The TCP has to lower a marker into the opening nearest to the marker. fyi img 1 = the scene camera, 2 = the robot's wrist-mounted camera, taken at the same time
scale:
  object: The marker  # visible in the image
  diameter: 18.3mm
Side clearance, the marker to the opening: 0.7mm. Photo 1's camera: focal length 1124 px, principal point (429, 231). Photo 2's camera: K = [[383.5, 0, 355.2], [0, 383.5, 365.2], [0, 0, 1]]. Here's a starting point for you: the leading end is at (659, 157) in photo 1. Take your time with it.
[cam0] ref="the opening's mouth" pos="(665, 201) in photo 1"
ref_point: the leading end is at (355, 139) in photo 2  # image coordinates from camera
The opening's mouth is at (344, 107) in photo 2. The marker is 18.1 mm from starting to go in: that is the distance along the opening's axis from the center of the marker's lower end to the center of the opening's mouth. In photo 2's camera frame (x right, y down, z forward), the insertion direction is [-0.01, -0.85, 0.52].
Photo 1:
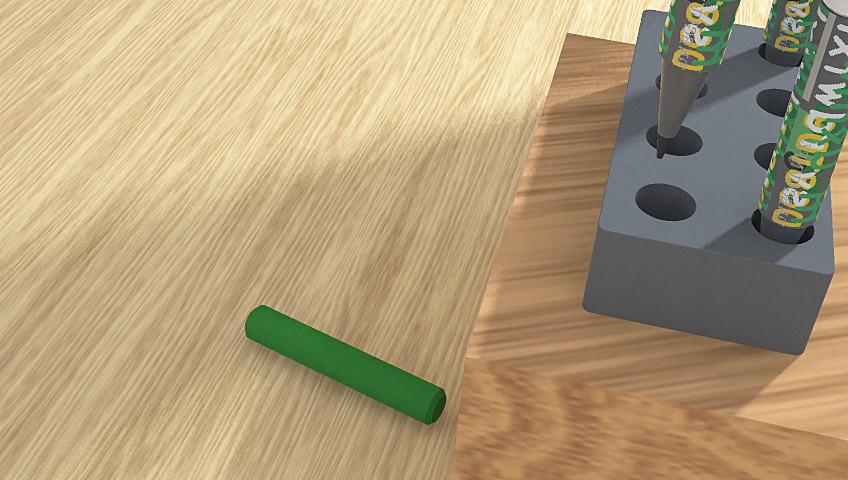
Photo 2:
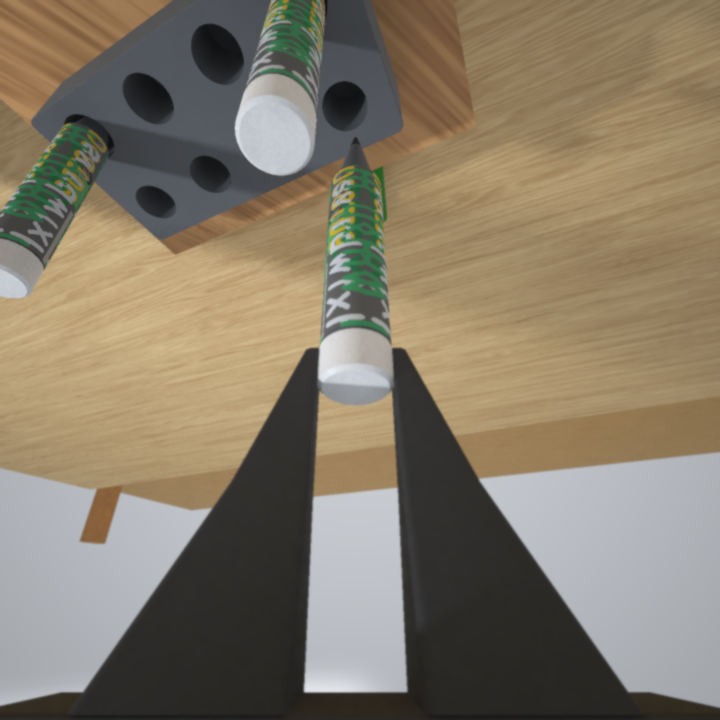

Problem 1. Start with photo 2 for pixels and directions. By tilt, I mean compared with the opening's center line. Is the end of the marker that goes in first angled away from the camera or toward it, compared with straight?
away
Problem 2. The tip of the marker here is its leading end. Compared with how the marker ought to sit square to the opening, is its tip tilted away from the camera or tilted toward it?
Away from the camera
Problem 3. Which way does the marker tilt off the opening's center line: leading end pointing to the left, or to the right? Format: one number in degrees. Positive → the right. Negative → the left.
1
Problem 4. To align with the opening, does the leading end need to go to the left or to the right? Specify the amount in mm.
Left, 4 mm
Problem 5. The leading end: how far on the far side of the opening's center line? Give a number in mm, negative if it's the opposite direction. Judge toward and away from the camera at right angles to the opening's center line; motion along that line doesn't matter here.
4
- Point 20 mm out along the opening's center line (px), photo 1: (678, 150)
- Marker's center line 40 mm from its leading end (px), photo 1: (692, 45)
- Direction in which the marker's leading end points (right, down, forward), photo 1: [-0.10, 0.75, 0.65]
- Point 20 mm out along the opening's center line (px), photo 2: (344, 132)
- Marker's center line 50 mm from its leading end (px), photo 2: (355, 212)
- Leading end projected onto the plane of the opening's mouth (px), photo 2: (355, 116)
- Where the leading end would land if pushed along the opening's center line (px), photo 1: (648, 203)
